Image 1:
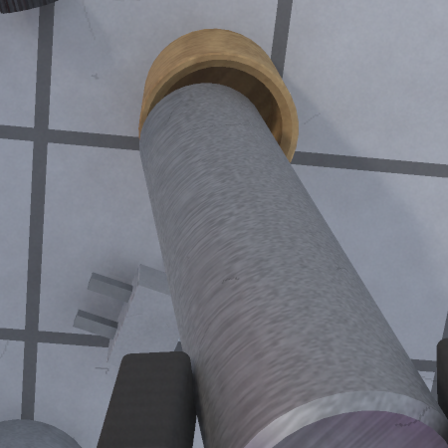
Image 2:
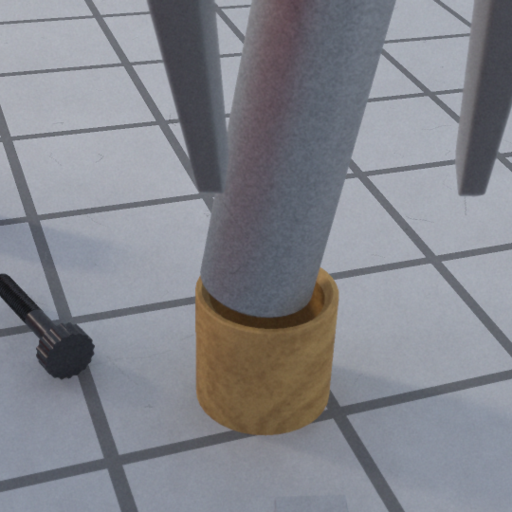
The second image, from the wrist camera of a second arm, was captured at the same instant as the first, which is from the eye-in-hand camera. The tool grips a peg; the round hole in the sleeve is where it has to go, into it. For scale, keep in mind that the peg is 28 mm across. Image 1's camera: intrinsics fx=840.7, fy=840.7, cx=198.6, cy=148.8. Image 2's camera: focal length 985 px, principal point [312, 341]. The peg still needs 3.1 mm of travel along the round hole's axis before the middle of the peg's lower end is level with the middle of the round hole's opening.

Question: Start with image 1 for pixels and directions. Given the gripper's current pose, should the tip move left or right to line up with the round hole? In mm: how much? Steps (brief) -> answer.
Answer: Tip at [202, 141], round hole at [218, 132]
Gap along the axis ≈ 3.1 mm
Pushed straight in, it lands at [201, 137]
Its miss has a component of 17.9 px left
Scale that way ≈ 4.46 px/mm
Offset = 17.9 / 4.46 = 4.0 mm
=> 4.0 mm right
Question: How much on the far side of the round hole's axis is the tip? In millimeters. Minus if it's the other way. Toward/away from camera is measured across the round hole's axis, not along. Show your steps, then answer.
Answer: Image 1: tip at [202, 141], round hole at [218, 132]
Image 2: tip at [255, 284], round hole at [267, 289]
Let g be the gap along the axis, d the offset away from image 1's camera, and s the offset to the right in image 1
s ≈ -4.0 mm
In image 1 it looks 1.3 mm out along the axis: 0.28 g + 0.96 d + 0.04 s = 1.3
In image 2 it looks 1.0 mm out along the axis: 0.82 g - 0.47 d + 0.33 s = 1.0
Solving: g = 3.2 mm, d = 0.6 mm
=> 0.6
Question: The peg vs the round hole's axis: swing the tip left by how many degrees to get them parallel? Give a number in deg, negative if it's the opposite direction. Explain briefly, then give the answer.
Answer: Tip at [202, 141]
50 mm back along its center line: [247, 255]
If it were straight, that would be at [211, 228]
The difference has a component of 32.9 px right
At about 6.05 px/mm, that's 32.9 / 6.05 = 5.4 mm
Its rear end leans asin(5.4 / 50) = 6° that way, so its tip points left
=> -6
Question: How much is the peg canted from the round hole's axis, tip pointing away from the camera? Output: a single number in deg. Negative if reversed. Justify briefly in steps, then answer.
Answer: If it were straight, the peg would be seen about 17° from end-on
It's seen about 24° from end-on
Its rear end leans 24 - 17 = 7° away from the camera, so its tip points toward the camera
=> -7
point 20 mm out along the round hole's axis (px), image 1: [223, 159]
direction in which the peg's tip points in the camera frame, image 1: [-0.15, -0.39, 0.91]
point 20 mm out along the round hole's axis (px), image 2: [270, 220]
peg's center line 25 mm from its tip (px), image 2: [276, 199]
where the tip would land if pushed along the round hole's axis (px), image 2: [255, 295]
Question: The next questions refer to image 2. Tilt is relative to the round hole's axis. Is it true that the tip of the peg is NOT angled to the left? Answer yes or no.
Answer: no
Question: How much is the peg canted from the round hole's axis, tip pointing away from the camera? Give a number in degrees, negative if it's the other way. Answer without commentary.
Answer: 2
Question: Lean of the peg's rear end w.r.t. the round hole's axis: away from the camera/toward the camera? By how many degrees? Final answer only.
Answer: 2° toward
